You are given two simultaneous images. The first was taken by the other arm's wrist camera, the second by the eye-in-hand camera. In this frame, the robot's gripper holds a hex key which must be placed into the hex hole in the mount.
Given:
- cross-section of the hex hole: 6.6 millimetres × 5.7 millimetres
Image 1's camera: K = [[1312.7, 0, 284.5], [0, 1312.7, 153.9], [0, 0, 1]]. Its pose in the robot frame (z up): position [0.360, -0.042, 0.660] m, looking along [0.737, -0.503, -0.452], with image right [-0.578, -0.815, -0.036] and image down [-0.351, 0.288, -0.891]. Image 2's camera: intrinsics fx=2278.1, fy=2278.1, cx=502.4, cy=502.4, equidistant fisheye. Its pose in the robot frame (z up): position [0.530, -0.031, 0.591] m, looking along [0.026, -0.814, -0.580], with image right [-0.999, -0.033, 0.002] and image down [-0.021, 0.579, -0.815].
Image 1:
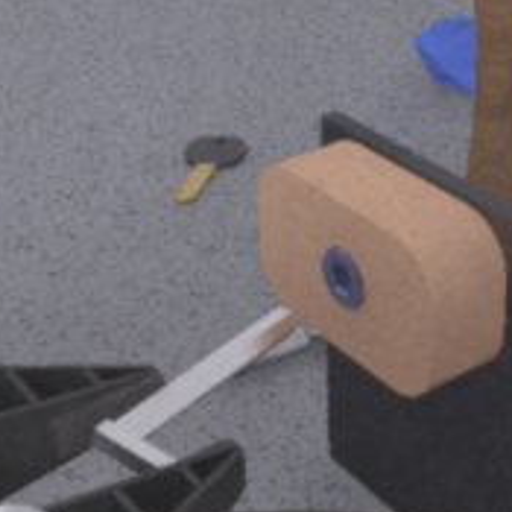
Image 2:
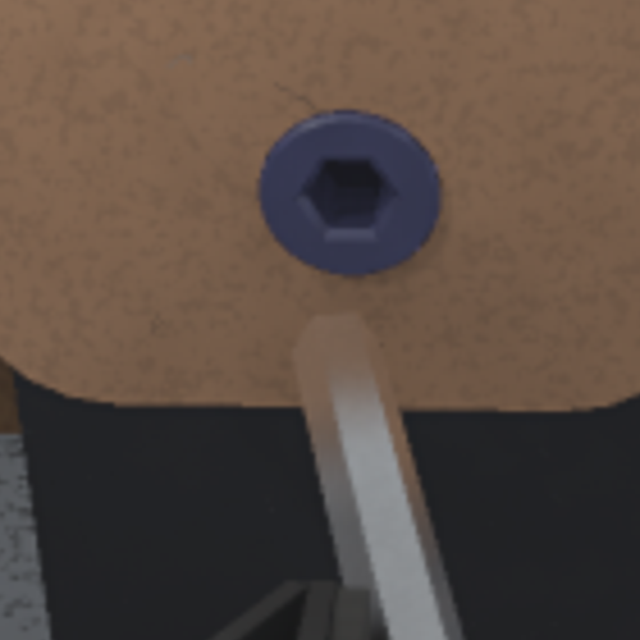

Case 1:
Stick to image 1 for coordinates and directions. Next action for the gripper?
Tilt the hex key's tail end 10° up in the image and 9° farther from the camera, pivoting on its tip. Shift the hex key 3.3 mm up in the image and 2.5 mm closer to the camera. Then guide it straight in.
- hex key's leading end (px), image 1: [287, 319]
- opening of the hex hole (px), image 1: [340, 279]
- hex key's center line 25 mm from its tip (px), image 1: [201, 380]
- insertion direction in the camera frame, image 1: [0.82, -0.29, 0.50]
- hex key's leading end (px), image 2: [334, 344]
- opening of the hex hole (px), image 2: [348, 199]
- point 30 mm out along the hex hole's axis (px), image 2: [306, 420]
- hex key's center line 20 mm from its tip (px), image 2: [378, 514]
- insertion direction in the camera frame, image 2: [0.03, -0.58, 0.81]
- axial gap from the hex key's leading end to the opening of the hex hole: 13.9 mm
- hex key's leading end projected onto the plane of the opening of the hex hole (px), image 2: [352, 248]
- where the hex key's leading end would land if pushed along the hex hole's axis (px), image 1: [341, 296]

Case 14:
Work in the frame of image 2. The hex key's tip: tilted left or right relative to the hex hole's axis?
left

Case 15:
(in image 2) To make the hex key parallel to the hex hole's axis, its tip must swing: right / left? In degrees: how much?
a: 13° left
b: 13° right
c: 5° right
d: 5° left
b
